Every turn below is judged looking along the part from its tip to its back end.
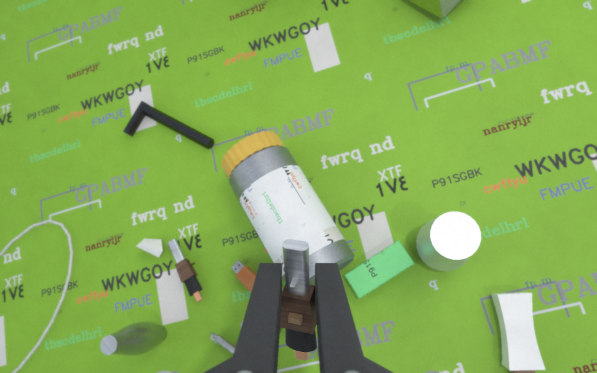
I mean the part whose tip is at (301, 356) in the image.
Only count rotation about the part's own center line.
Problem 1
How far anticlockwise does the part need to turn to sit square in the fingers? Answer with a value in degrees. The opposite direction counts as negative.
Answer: -15.4
